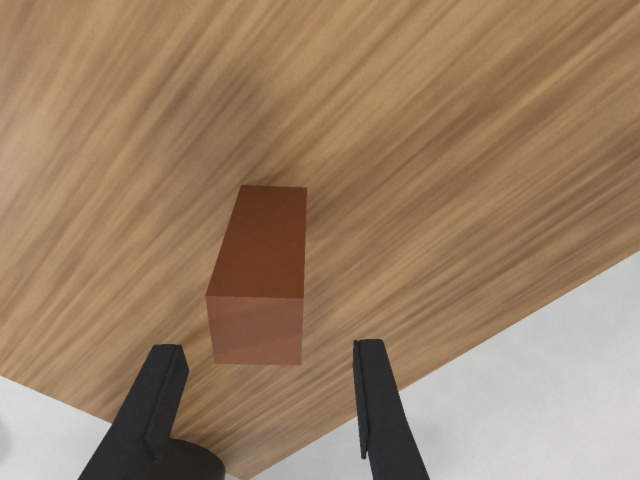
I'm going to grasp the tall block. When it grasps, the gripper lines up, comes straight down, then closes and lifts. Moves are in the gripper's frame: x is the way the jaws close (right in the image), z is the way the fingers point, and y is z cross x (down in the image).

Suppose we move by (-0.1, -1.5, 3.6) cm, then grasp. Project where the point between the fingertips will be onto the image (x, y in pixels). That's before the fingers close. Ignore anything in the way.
(272, 232)

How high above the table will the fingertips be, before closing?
2.8 cm

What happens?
It's held firmly, and lifts cleanly.

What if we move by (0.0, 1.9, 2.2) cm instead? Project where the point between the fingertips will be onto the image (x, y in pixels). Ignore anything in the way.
(280, 342)

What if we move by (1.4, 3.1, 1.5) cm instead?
(323, 382)
